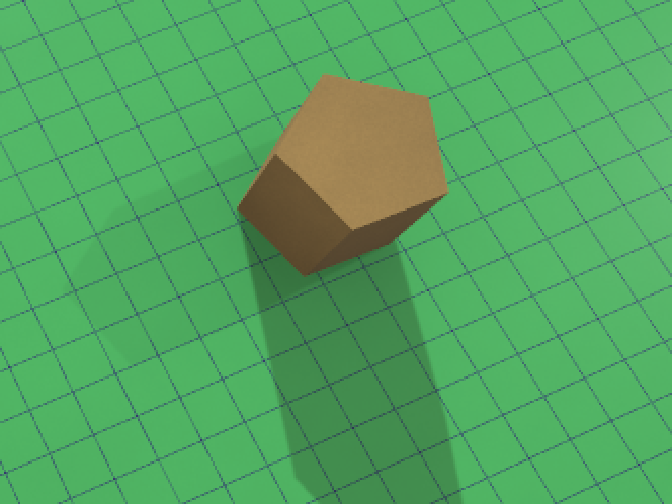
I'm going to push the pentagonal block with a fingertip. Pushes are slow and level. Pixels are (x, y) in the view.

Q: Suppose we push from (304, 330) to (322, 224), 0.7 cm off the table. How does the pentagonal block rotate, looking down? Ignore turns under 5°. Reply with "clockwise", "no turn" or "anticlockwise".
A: no turn
